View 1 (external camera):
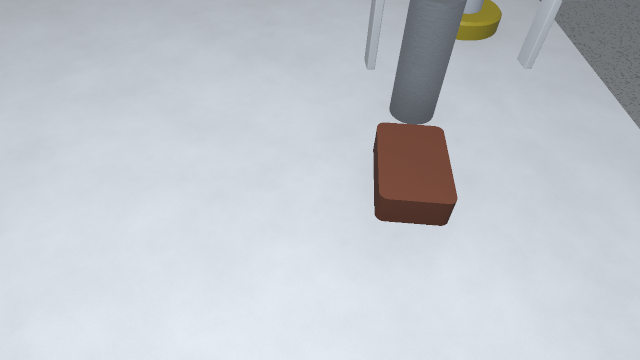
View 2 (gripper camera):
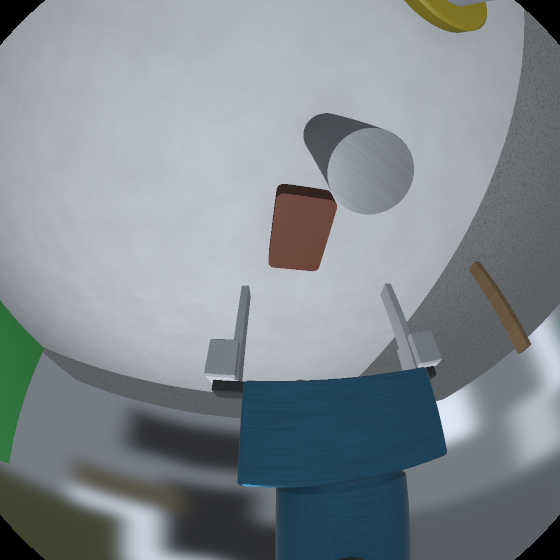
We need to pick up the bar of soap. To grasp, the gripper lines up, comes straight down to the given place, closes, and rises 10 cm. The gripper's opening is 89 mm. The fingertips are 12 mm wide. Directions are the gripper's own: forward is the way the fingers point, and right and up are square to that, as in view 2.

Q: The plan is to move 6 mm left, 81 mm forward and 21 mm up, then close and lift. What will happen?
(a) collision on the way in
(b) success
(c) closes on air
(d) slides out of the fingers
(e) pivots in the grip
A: b

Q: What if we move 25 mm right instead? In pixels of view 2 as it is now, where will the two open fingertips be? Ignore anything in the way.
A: (288, 291) and (412, 288)

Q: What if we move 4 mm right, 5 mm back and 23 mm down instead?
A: (258, 319) and (380, 315)

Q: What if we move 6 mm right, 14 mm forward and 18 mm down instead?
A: (262, 294) and (377, 292)

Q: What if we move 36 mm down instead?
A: (255, 323) and (368, 320)

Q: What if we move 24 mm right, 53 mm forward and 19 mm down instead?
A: (285, 260) and (381, 260)

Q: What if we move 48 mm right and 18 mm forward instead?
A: (320, 271) and (426, 271)

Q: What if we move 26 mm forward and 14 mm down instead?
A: (254, 278) and (367, 277)

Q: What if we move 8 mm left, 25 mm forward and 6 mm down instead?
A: (242, 272) and (360, 271)
